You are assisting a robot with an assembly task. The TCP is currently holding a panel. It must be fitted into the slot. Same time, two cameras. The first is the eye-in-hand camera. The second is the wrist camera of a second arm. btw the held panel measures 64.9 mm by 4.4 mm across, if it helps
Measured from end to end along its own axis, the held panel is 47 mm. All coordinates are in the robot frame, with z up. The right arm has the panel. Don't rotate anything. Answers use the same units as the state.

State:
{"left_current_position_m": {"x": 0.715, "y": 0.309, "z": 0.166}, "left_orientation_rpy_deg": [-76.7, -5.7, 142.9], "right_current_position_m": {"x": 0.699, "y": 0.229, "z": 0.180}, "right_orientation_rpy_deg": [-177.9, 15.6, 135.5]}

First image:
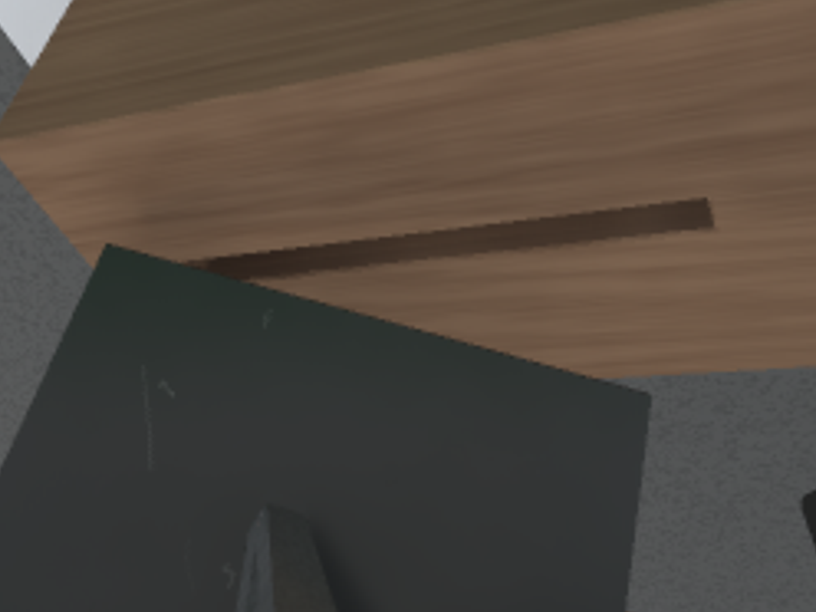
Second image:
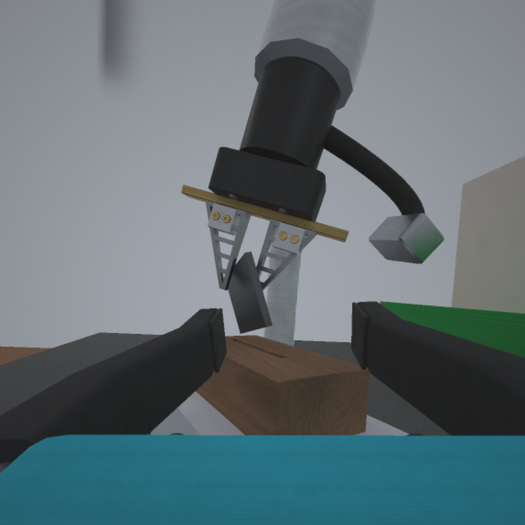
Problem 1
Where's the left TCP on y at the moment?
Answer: 0.309
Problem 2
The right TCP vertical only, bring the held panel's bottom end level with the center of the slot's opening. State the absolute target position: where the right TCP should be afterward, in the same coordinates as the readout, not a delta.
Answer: {"x": 0.699, "y": 0.229, "z": 0.170}
